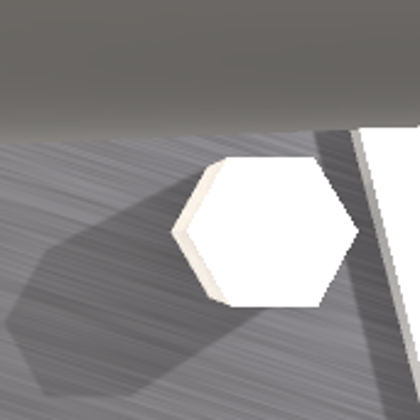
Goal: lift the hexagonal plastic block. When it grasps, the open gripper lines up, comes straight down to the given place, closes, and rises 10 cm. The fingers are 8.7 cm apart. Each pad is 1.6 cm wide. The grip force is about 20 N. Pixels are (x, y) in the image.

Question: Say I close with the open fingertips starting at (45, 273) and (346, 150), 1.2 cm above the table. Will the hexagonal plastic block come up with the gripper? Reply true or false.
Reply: true
